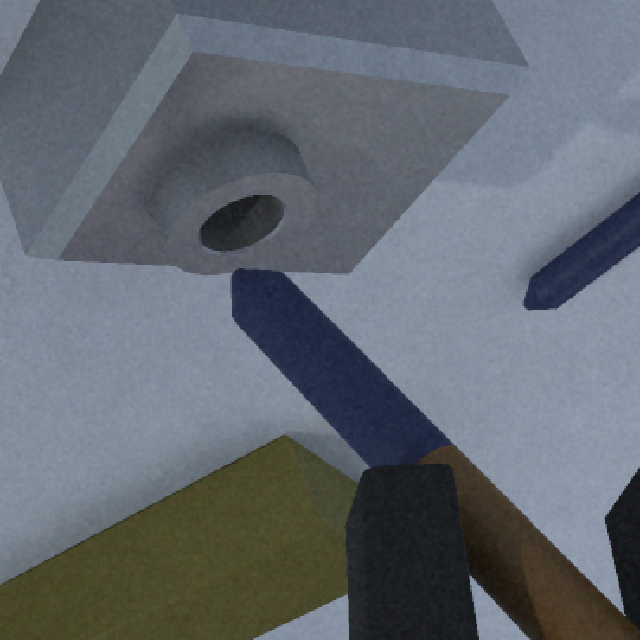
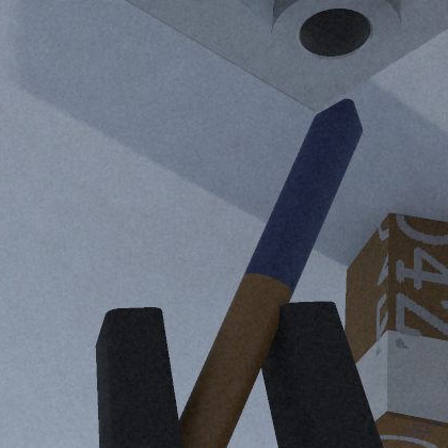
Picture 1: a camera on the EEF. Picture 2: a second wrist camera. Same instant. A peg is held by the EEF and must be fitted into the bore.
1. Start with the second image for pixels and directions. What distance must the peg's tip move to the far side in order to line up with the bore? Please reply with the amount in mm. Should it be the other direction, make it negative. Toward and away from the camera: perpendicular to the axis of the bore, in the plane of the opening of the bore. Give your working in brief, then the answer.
The second image: tip at [348, 101], bore at [334, 34]
The first image: tip at [237, 274], bore at [242, 226]
Let g be the gap along the axis, d the offset away from the second image's camera, and s the offset to the right in the second image
s ≈ 1.8 mm
In the second image it looks 7.7 mm out along the axis: 0.71 g + 0.7 d - 0.01 s = 7.7
In the first image it looks 3.5 mm out along the axis: 0.85 g - 0.53 d + 0.02 s = 3.5
Solving: g = 6.7 mm, d = 4.2 mm
So: -4.2
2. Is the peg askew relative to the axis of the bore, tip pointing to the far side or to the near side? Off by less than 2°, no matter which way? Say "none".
Near side
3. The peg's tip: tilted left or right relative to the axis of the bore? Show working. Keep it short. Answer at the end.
Tip at [348, 101]
30 mm back along its center line: [249, 326]
If it were straight, that would be at [340, 329]
The difference has a component of 91.7 px left
At about 10.17 px/mm, that's 91.7 / 10.17 = 9.0 mm
Its back end leans asin(9.0 / 30) = 17° that way, so its tip points right
So: Right
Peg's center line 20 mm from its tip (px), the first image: [387, 431]
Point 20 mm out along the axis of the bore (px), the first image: [324, 421]
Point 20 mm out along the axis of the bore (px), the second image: [327, 172]
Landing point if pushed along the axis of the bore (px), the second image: [349, 58]
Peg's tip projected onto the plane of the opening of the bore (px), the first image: [211, 211]
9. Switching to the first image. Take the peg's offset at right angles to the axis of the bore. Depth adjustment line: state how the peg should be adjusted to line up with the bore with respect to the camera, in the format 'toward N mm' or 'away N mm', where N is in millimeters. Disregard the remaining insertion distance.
away 4.1 mm
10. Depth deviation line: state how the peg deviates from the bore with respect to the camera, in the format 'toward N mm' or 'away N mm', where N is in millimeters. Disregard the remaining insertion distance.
toward 4.1 mm
